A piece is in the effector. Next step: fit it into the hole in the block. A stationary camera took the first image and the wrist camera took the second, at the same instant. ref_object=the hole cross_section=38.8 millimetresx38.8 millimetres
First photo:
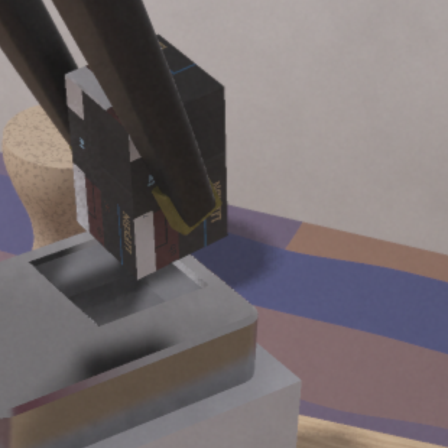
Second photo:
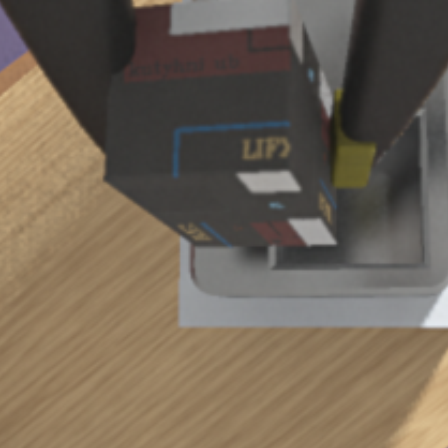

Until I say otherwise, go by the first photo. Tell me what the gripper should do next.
Swing the piece's top 4° to the right and 8° further from the camera, pivoting on its tip. Shift the piece 10.5 mm to the left and 13.9 mm further from the camera. Then push it straight in.
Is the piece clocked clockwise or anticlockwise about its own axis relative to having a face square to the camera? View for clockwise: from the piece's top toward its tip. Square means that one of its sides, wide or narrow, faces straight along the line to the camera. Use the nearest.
anticlockwise
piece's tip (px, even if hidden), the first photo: [152, 230]
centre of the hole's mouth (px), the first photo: [117, 273]
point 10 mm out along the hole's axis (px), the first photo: [118, 247]
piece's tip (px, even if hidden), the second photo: [267, 178]
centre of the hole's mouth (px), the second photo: [347, 189]
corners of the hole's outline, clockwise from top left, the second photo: [273, 120], [420, 114], [424, 262], [274, 264]
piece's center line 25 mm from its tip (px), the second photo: [241, 144]
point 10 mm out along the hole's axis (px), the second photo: [345, 183]
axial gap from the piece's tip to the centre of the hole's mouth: 26.0 mm
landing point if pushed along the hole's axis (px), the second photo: [281, 194]
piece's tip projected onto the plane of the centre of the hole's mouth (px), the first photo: [150, 299]
